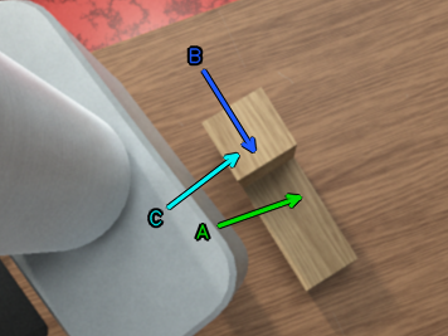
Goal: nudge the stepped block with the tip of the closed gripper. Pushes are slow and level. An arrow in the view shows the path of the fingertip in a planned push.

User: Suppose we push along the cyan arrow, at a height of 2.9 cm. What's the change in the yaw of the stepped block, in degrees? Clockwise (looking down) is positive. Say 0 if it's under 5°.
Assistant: 14
